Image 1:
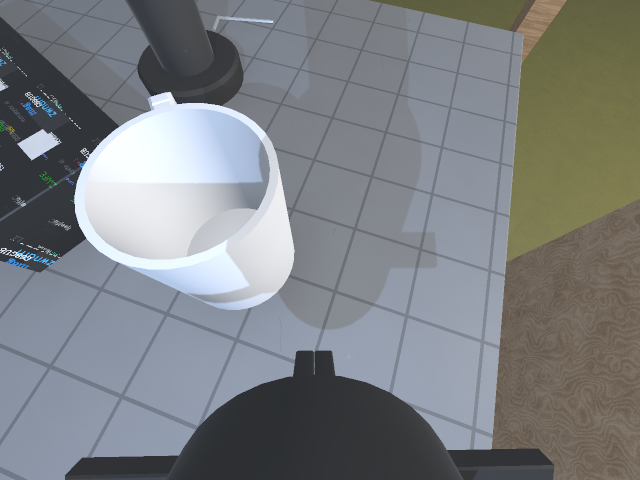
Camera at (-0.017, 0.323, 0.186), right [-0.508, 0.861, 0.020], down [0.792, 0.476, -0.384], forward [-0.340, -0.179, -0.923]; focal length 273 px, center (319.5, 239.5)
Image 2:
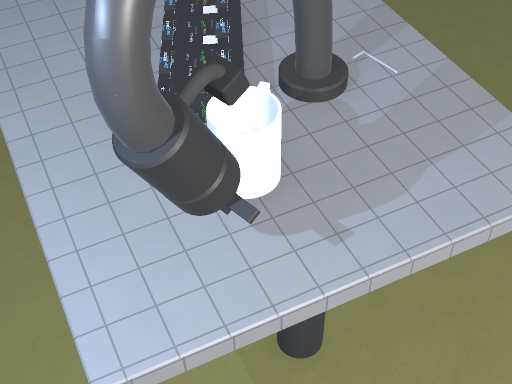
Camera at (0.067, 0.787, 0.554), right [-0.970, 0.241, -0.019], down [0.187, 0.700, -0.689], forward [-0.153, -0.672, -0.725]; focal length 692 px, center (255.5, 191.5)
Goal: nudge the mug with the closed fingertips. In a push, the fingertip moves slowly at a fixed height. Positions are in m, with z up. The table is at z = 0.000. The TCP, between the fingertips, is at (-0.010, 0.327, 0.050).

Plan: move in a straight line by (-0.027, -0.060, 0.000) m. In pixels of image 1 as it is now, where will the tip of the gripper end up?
(242, 258)

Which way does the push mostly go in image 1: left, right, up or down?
up

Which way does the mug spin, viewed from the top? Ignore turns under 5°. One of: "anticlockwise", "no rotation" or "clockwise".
no rotation
